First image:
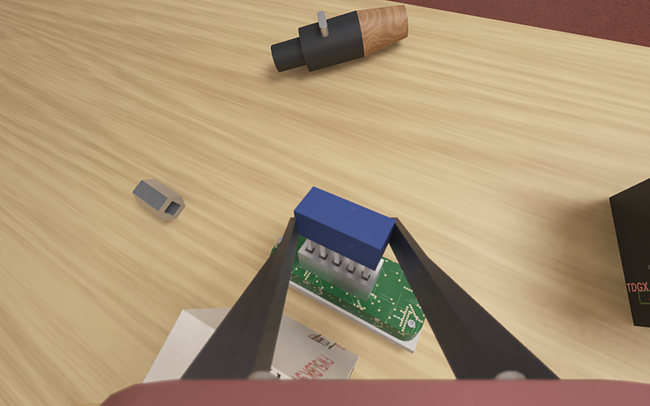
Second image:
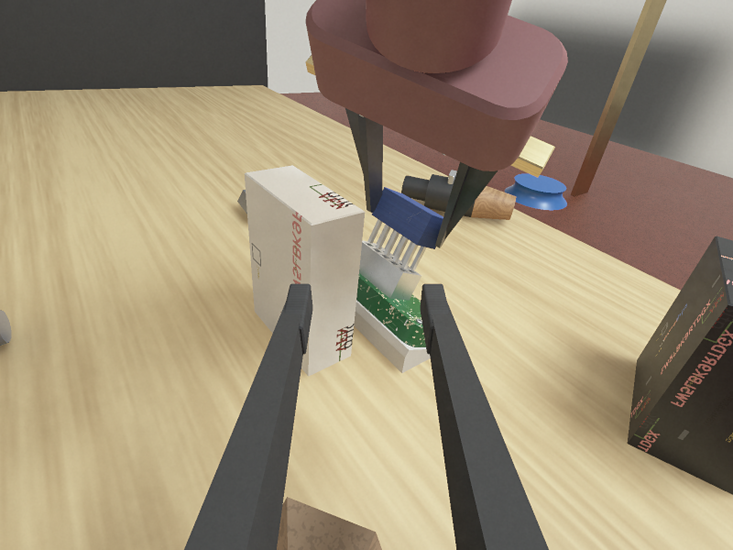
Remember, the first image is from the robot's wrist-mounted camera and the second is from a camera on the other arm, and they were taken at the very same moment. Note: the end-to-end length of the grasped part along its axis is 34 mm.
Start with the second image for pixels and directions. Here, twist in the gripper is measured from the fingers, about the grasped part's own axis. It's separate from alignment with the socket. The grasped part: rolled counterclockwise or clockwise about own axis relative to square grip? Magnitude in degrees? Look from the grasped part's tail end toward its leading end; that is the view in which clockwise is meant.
Clockwise, 29 degrees

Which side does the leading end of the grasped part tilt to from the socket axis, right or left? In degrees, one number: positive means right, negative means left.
0
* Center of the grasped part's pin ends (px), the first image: (340, 255)
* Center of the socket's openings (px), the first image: (340, 255)
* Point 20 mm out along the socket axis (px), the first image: (342, 234)
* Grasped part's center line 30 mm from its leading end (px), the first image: (343, 220)
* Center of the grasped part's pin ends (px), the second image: (390, 255)
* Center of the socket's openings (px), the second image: (389, 257)
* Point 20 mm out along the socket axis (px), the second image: (404, 227)
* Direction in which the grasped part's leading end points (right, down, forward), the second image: [-0.41, 0.86, 0.28]
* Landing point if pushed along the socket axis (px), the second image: (389, 257)
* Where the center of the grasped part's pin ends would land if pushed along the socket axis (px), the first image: (340, 256)
